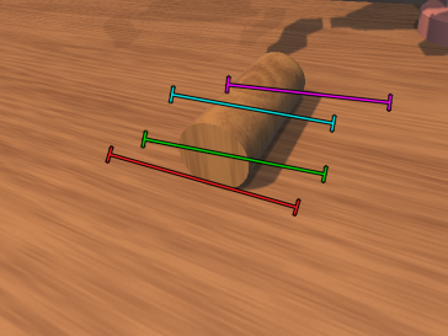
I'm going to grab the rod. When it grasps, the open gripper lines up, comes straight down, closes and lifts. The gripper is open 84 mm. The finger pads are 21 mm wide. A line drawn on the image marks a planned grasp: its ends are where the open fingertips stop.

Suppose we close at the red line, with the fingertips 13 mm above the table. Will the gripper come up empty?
Yes.
